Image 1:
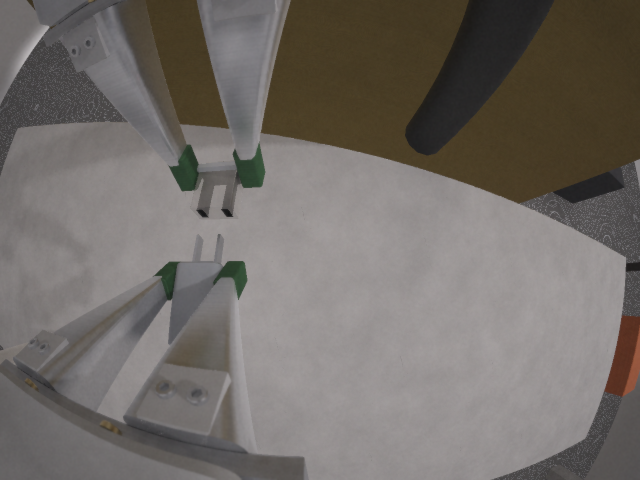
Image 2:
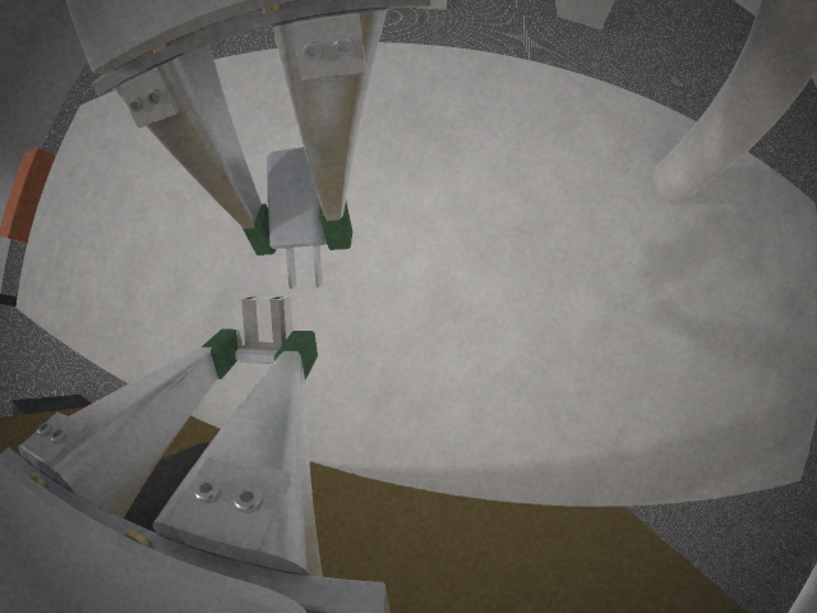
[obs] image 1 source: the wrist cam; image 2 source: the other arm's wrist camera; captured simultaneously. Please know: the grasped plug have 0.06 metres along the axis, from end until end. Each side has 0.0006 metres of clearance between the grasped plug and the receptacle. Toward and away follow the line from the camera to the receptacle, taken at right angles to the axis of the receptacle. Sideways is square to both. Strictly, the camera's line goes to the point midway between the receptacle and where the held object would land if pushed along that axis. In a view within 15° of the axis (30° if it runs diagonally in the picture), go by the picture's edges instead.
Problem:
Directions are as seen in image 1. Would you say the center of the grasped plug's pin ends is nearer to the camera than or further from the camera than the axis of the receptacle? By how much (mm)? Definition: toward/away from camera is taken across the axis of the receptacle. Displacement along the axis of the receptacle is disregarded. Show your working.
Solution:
Image 1: leading end at (210, 236), receptacle at (214, 213)
Image 2: leading end at (306, 286), receptacle at (262, 298)
Let g be the gap along the axis, d the offset away from image 1's camera, and s the offset to the right in image 1
s ≈ -0.1 mm
In image 1 it looks 12.7 mm out along the axis: 0.91 g + 0.41 d = 12.7
In image 2 it looks 19.9 mm across the axis (right is positive): 0.78 d - 0.62 s = 19.9
Solving: g = 2.5 mm, d = 25.4 mm
Answer: further, 25.4 mm
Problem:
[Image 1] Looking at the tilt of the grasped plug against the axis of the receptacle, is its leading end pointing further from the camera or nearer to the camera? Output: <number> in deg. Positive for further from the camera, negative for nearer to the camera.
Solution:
5
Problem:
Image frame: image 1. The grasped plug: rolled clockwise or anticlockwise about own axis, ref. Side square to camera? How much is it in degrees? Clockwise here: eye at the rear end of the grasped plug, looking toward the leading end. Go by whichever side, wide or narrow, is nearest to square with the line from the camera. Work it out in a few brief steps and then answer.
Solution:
Across its leading end, its midline runs from (199, 236) to (222, 236)
Square to the camera, that would run from (198, 234) to (223, 238)
So it's rolled about 26° anticlockwise
Answer: anticlockwise, 26°
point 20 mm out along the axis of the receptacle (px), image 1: (207, 255)
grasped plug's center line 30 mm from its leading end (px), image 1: (203, 290)
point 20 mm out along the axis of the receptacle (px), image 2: (261, 247)
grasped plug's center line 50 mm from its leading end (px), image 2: (300, 175)
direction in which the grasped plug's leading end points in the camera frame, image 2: [0.03, 0.97, 0.22]
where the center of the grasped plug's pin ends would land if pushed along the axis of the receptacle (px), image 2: (306, 292)
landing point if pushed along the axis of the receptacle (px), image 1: (211, 232)
